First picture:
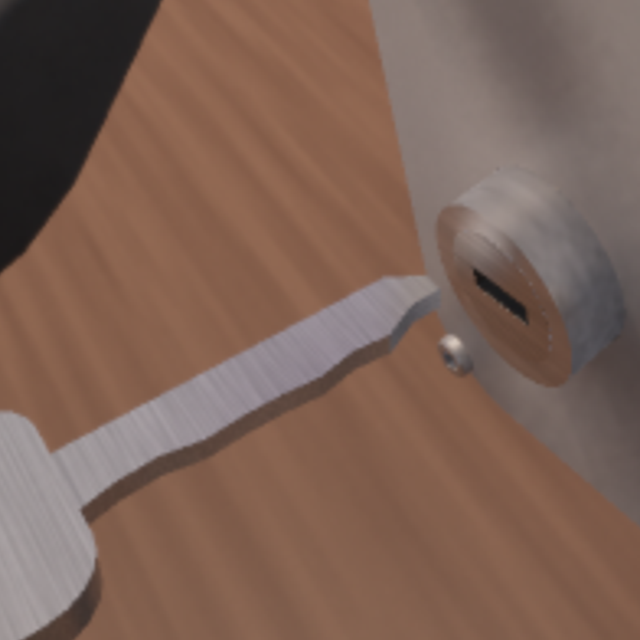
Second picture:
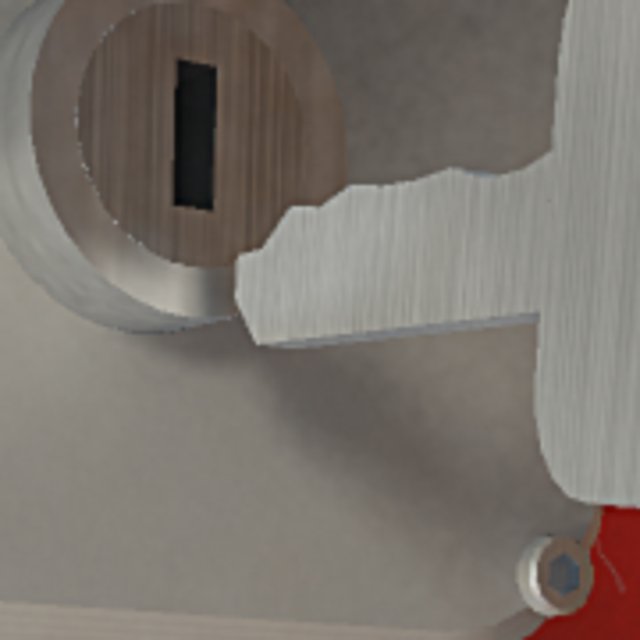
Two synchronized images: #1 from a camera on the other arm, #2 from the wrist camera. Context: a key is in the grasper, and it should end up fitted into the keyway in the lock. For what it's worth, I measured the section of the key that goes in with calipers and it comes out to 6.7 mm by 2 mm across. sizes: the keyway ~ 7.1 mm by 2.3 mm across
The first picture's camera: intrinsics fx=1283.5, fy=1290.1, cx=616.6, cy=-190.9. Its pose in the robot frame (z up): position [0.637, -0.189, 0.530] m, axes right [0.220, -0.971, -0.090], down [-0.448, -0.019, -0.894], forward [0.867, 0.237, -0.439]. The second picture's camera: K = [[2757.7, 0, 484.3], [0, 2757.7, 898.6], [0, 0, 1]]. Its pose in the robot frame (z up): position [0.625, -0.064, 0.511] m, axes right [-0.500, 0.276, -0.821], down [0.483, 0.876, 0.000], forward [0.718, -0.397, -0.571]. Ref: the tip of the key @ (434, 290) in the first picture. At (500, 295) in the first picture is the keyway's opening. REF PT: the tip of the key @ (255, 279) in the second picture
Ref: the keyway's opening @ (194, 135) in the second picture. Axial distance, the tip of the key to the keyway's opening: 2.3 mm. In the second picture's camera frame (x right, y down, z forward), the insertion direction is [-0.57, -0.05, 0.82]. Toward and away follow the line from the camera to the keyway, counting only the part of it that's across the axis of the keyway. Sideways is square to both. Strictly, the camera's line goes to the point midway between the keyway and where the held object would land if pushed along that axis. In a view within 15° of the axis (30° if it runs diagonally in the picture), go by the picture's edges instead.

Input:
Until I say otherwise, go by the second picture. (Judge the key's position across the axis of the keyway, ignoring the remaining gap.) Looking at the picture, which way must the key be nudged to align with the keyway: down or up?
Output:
Up
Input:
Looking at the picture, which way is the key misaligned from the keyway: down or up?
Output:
Down
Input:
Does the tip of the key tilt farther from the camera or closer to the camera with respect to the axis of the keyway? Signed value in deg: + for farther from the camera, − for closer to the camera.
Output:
8
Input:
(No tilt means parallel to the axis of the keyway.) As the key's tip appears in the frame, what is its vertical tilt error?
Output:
Tip tilted up
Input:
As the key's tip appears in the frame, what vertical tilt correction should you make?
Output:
Tip tilted down
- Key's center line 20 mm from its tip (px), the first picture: (221, 407)
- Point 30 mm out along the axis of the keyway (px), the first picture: (184, 549)
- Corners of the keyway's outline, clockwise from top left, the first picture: (472, 265), (526, 306), (529, 327), (476, 285)
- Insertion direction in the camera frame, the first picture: [0.70, -0.37, 0.61]
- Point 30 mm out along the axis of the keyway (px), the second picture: (559, 3)
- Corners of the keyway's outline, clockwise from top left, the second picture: (175, 58), (217, 66), (213, 212), (171, 205)
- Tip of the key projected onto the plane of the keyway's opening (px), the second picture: (232, 285)
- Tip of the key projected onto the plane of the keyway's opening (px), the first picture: (454, 275)
